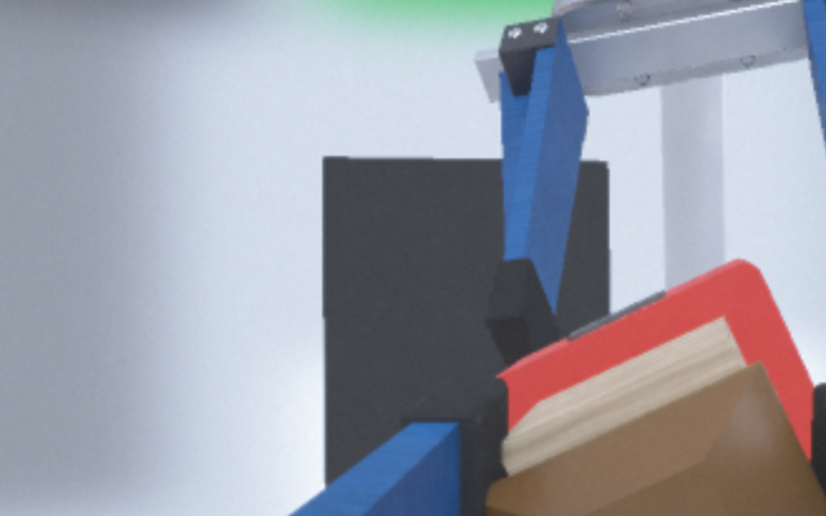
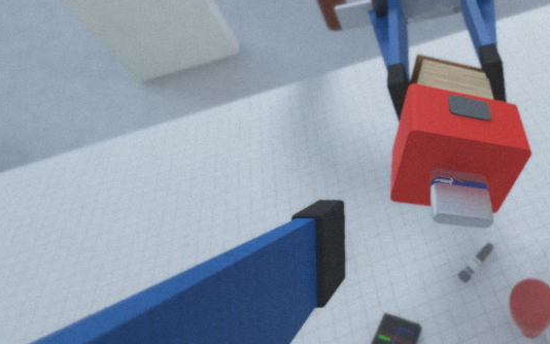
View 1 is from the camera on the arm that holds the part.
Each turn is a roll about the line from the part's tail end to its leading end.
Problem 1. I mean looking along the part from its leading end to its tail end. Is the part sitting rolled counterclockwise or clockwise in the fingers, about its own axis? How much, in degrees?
26.2° clockwise

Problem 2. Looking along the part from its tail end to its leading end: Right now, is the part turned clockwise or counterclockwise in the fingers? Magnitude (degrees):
26.2° counterclockwise

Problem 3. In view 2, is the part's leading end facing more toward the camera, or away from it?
Toward
